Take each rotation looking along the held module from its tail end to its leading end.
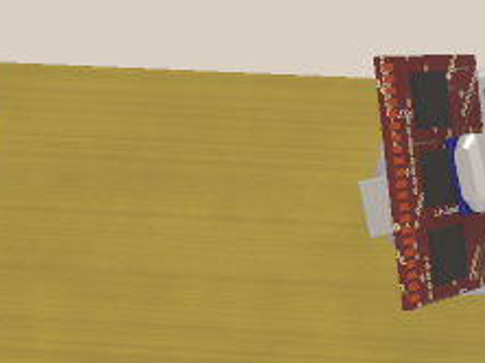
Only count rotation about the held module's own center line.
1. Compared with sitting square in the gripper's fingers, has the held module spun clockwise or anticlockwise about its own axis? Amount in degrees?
Anticlockwise, 7 deg
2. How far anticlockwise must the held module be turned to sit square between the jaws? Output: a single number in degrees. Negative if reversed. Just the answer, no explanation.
-7
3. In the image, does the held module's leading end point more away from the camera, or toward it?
Toward
